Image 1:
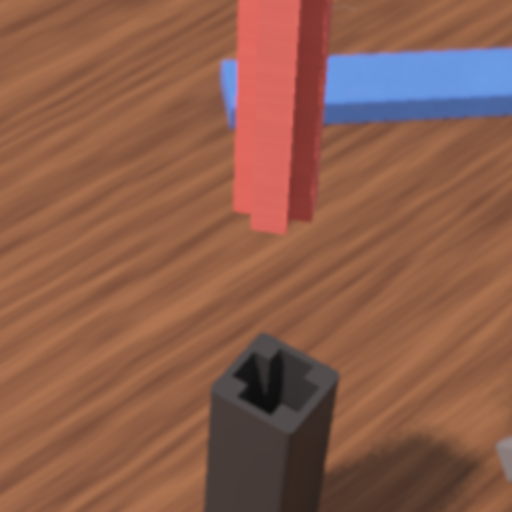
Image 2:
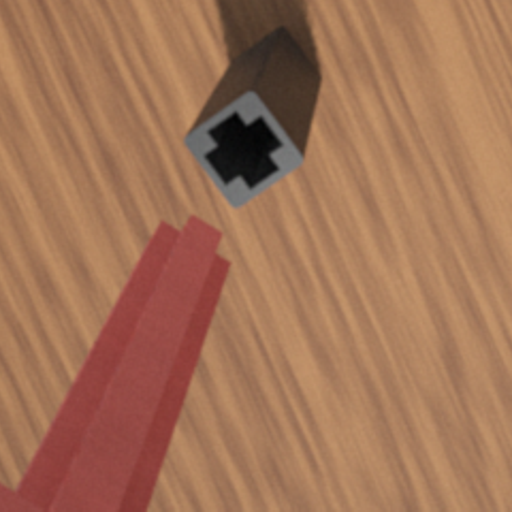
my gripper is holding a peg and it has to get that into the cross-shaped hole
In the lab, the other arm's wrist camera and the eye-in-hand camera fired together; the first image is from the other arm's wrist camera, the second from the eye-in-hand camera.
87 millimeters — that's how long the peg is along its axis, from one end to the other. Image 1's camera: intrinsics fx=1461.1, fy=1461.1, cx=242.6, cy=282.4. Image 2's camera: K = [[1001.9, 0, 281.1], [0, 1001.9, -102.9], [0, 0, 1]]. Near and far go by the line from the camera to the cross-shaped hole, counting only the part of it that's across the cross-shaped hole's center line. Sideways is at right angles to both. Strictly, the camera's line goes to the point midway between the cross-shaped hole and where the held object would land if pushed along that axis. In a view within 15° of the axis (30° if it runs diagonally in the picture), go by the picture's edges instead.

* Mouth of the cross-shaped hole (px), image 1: [275, 381]
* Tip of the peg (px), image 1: [275, 205]
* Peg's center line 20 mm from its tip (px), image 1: [281, 100]
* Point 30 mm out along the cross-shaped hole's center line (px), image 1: [289, 255]
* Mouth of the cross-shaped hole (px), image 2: [243, 150]
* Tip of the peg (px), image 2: [187, 255]
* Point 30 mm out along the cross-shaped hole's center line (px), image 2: [215, 218]
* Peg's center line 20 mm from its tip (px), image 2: [154, 332]
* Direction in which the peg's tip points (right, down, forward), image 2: [0.11, -0.12, 0.99]
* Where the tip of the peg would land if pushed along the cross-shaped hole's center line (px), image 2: [229, 160]
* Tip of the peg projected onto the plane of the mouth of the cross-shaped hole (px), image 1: [259, 372]

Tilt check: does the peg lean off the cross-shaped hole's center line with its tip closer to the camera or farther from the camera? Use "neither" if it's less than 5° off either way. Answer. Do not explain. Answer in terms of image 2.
neither

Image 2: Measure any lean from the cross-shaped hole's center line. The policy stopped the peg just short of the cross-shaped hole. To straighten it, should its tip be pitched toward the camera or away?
Its tip should be pitched away from the camera.

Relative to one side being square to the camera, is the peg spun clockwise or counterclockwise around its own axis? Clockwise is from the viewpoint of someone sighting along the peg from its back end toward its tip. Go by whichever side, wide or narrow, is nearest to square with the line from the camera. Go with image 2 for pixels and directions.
Clockwise

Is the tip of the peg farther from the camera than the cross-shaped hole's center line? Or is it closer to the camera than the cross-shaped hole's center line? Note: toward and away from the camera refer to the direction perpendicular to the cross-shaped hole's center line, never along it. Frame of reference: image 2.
Farther

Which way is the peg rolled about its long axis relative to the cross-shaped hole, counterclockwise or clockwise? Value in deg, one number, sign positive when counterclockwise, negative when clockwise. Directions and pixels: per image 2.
22.4

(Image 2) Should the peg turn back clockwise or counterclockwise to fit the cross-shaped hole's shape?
clockwise

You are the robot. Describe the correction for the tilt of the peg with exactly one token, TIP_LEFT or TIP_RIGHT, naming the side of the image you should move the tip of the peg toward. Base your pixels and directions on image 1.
TIP_LEFT
